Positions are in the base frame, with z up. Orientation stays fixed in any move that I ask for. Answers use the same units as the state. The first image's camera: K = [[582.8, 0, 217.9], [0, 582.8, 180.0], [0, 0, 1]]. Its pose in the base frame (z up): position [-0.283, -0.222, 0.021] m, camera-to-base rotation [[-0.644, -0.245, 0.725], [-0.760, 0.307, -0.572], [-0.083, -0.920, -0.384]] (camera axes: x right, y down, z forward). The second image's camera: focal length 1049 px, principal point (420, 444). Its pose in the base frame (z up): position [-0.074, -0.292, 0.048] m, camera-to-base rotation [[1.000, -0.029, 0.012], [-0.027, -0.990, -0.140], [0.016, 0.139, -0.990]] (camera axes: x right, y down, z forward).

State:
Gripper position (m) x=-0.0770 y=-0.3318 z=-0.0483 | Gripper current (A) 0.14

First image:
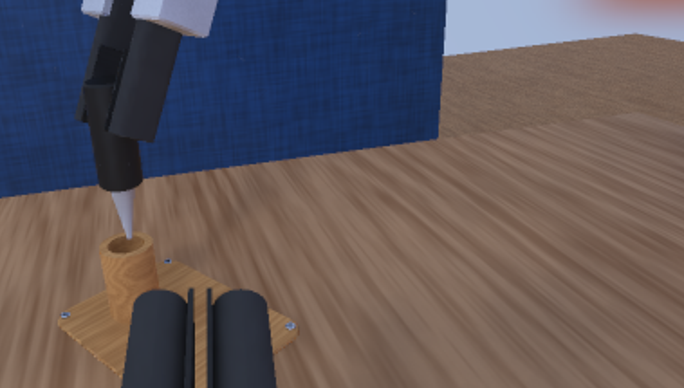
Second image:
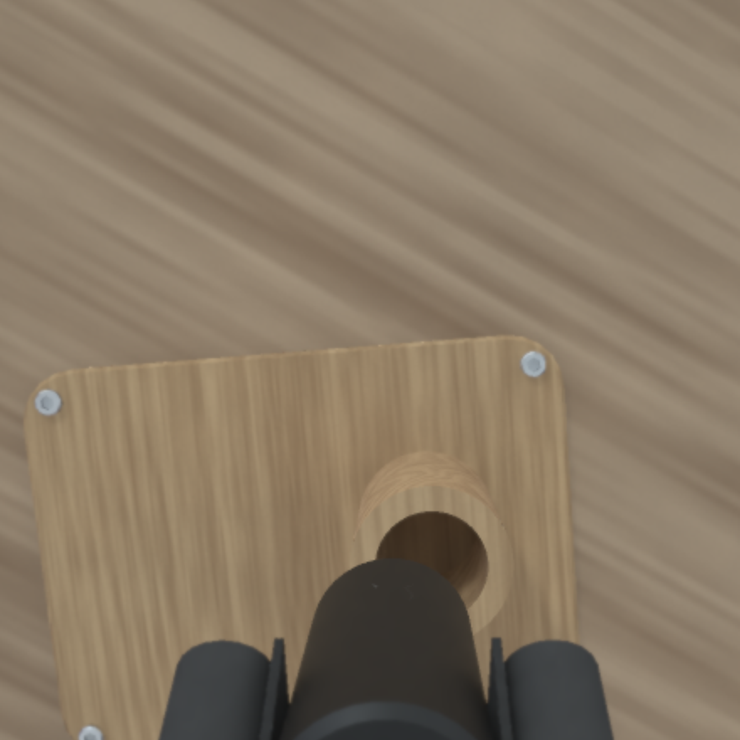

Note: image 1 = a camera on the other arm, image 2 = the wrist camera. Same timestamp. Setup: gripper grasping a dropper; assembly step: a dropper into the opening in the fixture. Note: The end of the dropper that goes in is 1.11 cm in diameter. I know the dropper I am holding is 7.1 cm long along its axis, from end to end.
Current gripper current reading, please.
0.14 A
